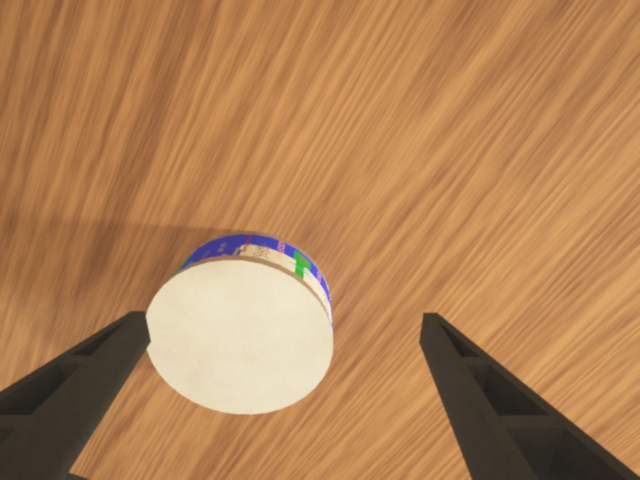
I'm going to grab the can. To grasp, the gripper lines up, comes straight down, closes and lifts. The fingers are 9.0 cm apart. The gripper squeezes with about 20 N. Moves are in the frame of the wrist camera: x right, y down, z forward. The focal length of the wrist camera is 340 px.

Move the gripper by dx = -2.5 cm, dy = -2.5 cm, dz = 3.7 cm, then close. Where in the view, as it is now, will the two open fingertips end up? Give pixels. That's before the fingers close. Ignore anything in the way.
[133, 248] and [338, 249]

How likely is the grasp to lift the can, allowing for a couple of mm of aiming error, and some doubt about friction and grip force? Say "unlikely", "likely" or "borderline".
unlikely

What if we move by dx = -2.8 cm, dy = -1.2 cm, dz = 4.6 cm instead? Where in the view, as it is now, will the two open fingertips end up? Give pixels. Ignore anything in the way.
[136, 274] and [330, 275]

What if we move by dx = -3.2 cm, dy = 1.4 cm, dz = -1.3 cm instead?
[16, 387] and [325, 388]

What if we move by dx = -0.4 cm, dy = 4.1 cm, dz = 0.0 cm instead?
[136, 452] and [409, 452]
